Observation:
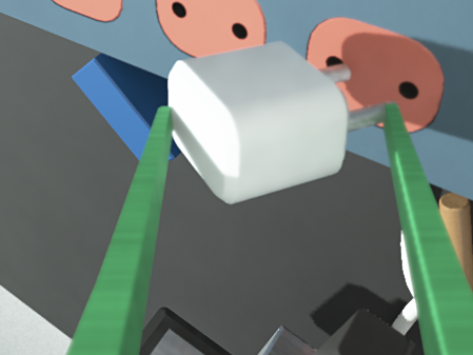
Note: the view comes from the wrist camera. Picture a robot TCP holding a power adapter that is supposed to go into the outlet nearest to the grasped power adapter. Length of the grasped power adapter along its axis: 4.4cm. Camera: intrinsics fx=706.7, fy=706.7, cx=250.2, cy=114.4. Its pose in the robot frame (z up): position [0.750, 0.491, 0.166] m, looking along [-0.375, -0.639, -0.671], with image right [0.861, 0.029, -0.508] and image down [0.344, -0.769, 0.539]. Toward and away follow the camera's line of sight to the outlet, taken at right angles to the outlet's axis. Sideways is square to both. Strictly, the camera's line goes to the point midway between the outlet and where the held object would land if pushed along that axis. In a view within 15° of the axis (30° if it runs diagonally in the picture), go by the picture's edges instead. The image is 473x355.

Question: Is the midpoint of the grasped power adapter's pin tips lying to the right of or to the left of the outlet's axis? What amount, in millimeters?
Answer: Right, 1.6 mm
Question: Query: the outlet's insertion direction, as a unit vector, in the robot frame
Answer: [0.00, 0.00, -1.00]
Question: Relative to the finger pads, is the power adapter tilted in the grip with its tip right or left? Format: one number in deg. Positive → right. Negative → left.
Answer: 61
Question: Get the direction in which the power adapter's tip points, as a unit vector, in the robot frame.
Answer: [0.54, -0.07, -0.84]
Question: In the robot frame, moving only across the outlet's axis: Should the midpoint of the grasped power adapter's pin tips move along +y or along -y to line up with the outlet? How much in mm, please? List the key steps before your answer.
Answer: Move right ≈ -1.6 mm, along [0.93, -0.38, 0.00]
Move to the far side ≈ 1.8 mm, along [-0.38, -0.93, 0.00]
y: -1.6 × -0.38 + 1.8 × -0.93 = -1.1 mm
Answer: -y, 1.1 mm
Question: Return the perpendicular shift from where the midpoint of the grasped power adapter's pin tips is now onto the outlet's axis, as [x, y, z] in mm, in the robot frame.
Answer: [-2.2, -1.1, 0.0]
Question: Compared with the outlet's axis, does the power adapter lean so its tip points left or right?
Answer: Right
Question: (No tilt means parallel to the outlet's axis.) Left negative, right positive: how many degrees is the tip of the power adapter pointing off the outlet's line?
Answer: 32°
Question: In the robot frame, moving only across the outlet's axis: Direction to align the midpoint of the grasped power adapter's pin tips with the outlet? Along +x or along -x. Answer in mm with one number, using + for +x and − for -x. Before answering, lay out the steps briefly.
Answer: Move right ≈ -1.6 mm, along [0.93, -0.38, 0.00]
Move to the far side ≈ 1.8 mm, along [-0.38, -0.93, 0.00]
x: -1.6 × 0.93 + 1.8 × -0.38 = -2.2 mm
Answer: -2.2
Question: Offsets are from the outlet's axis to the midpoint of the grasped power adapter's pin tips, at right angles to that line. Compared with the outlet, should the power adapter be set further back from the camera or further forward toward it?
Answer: Further back
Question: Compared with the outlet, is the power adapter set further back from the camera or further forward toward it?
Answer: Further forward
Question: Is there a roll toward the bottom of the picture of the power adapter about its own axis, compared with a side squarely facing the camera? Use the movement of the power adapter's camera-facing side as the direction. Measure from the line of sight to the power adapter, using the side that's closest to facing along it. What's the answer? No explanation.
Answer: Yes
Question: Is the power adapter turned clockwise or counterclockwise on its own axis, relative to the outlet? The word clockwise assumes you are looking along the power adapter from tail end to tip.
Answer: Counterclockwise
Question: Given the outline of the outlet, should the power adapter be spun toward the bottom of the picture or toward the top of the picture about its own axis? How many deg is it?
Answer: Down, 6°
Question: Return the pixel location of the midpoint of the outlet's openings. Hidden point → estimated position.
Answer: (370, 77)
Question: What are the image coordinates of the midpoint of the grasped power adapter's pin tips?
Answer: (369, 89)
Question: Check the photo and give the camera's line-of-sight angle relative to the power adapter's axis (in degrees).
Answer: 56°
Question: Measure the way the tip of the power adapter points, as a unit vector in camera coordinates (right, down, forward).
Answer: [0.89, -0.21, 0.41]
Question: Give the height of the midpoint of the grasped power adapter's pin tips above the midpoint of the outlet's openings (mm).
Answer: 6.1 mm
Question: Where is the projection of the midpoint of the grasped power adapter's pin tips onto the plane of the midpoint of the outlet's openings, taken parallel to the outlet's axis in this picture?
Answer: (380, 76)
